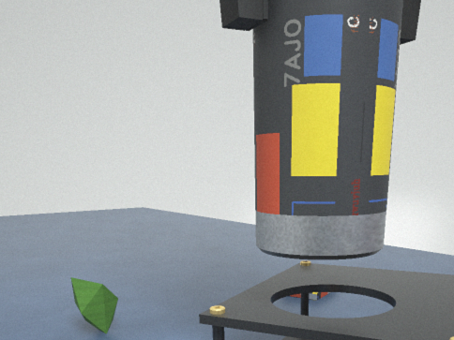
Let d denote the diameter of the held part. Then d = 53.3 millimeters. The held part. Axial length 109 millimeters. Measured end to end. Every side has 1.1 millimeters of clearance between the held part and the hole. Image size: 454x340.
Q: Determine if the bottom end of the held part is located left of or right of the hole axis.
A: Left
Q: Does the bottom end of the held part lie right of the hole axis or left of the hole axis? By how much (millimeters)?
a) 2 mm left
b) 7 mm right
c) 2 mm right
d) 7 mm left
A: d
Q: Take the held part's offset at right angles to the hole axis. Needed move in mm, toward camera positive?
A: -4 mm
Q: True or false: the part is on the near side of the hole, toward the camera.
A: True
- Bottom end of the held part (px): (318, 248)
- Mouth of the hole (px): (332, 299)
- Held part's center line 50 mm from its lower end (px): (322, 119)
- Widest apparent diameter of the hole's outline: 126 px
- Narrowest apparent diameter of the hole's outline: 34 px
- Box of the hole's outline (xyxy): [270, 284, 396, 318]
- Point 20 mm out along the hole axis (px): (334, 254)
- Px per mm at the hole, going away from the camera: 0.6
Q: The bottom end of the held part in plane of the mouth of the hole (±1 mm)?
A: No
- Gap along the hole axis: 23 mm
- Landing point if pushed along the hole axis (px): (317, 301)
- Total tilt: 0.0°
